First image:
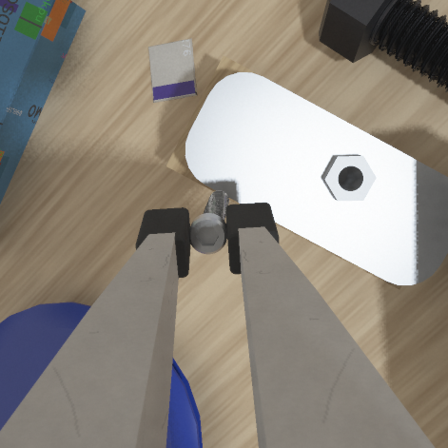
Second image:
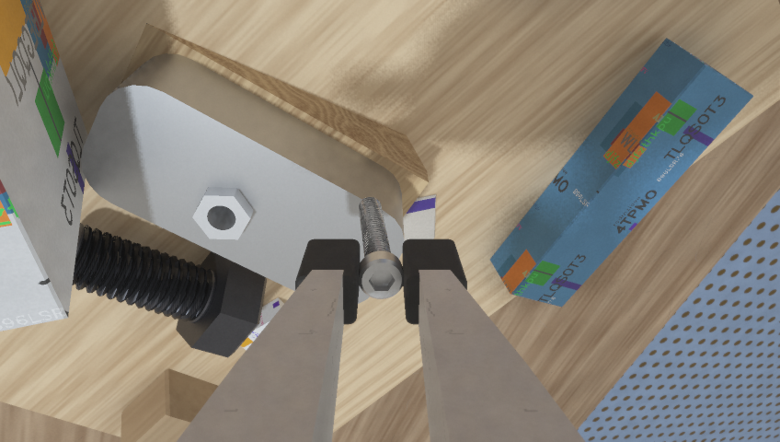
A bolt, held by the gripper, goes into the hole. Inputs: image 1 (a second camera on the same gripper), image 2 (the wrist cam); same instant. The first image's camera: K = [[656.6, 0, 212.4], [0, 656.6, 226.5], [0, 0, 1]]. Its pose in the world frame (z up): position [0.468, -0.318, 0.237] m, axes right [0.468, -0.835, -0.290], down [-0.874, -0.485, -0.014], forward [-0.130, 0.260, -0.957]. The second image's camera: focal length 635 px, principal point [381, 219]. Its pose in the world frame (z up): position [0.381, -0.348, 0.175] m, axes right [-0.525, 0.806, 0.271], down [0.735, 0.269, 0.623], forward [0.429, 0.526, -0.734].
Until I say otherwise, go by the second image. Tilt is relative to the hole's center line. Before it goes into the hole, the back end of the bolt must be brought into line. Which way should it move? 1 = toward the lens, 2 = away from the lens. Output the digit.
2
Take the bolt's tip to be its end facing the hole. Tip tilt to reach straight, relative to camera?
7.7° toward the camera.
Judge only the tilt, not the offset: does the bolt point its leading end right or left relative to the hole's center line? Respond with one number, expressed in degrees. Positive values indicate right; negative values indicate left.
-2.6
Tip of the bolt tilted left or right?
Left
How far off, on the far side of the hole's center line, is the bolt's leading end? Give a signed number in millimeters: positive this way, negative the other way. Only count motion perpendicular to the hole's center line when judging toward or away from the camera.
-14
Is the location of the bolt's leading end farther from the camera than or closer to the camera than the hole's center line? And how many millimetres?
Closer, 14 mm
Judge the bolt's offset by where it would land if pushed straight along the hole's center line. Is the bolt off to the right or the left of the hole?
It's off to the right.
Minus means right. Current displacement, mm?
-36 mm
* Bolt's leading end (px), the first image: [219, 199]
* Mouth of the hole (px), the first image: [350, 178]
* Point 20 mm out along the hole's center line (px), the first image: [365, 183]
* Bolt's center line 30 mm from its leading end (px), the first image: [210, 226]
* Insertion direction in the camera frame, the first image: [0.01, -0.14, 0.99]
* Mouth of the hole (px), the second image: [221, 218]
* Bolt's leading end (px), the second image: [369, 206]
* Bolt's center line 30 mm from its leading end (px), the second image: [378, 260]
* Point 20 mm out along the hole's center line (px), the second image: [202, 261]
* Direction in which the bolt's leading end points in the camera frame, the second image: [-0.08, -0.40, 0.91]
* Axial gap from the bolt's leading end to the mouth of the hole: 1 mm
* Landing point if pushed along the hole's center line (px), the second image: [369, 205]
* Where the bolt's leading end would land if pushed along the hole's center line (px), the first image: [219, 199]
